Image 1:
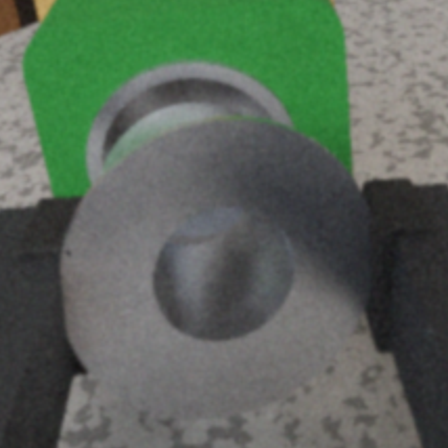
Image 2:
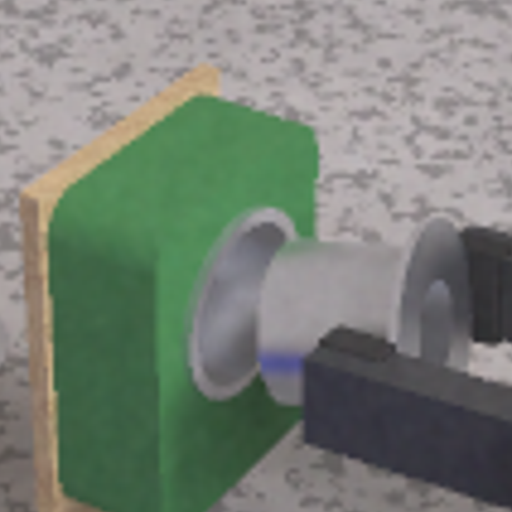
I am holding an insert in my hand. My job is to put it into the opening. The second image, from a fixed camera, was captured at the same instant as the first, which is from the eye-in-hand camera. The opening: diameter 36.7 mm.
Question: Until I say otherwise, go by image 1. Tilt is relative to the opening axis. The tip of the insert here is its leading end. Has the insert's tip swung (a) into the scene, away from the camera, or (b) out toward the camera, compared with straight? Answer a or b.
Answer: a
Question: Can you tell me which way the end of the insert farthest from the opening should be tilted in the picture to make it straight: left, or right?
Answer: Left
